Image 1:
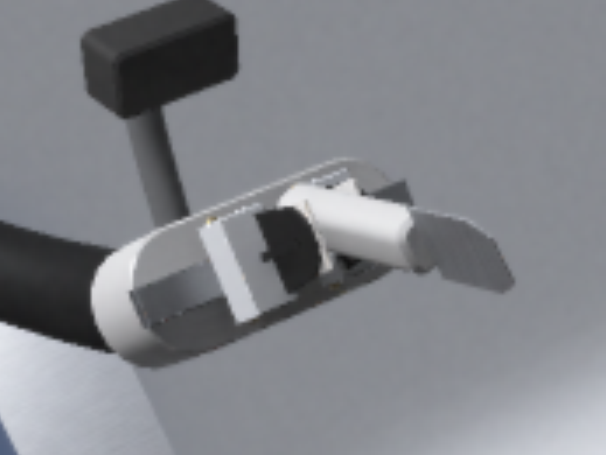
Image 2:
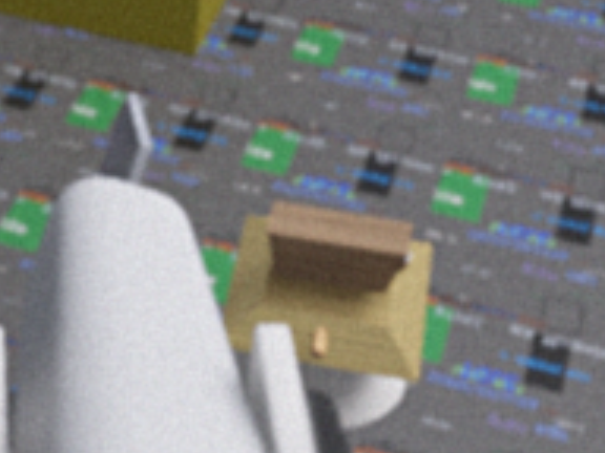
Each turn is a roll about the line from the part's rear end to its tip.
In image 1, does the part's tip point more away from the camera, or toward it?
Toward

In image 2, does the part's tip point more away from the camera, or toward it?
Away

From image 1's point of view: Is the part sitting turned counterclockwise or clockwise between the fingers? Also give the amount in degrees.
Counterclockwise, 18°
